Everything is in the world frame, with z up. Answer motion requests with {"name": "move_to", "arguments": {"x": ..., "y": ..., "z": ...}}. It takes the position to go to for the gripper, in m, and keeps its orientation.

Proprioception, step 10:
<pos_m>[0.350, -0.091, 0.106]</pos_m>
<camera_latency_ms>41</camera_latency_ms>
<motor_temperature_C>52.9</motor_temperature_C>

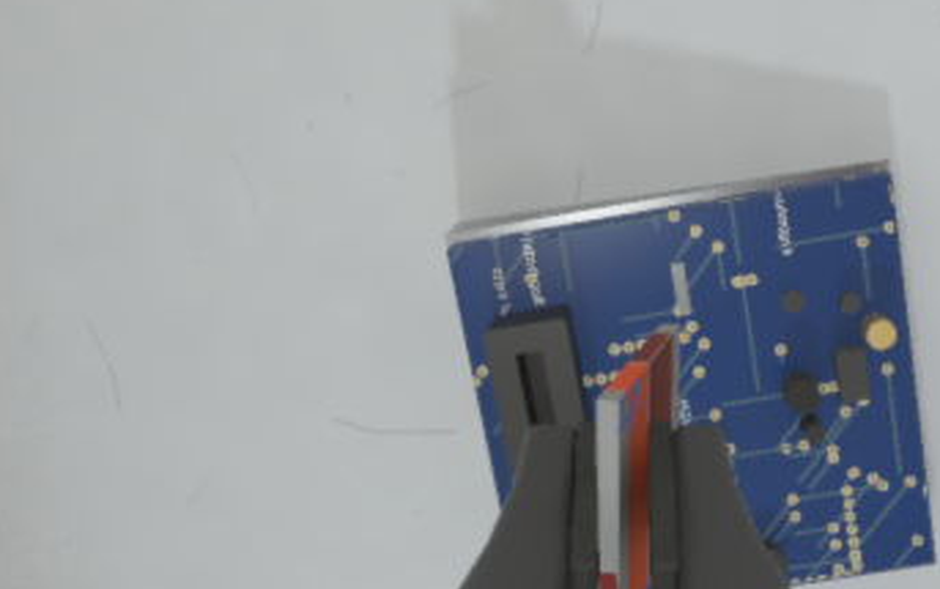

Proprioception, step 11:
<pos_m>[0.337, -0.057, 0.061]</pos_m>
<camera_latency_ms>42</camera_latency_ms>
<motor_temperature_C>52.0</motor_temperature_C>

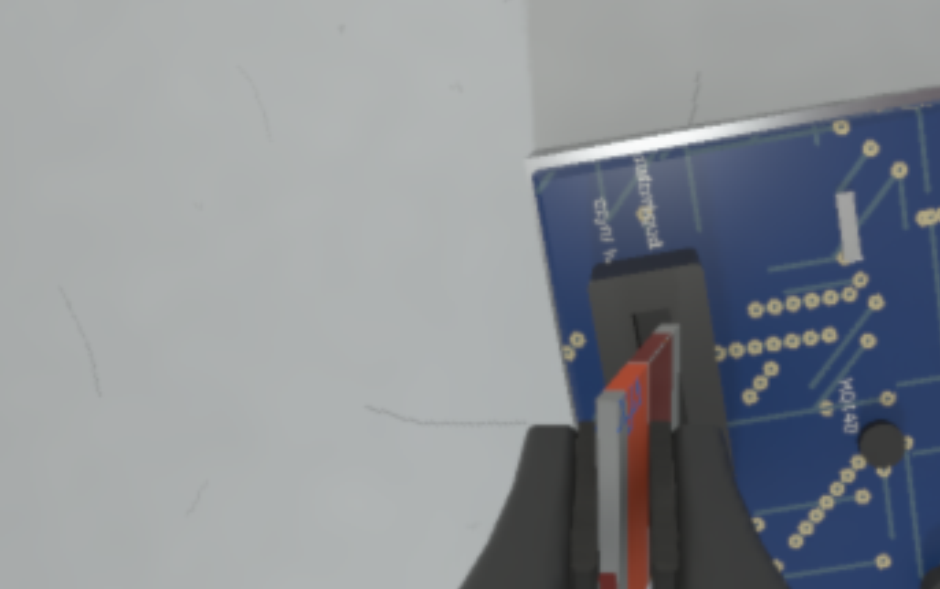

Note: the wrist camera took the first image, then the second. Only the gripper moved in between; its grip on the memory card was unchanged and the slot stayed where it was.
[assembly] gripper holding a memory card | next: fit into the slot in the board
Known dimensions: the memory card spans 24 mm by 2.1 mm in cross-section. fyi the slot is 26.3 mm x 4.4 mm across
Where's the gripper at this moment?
[0.337, -0.057, 0.061]
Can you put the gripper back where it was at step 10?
{"name": "move_to", "arguments": {"x": 0.350, "y": -0.091, "z": 0.106}}
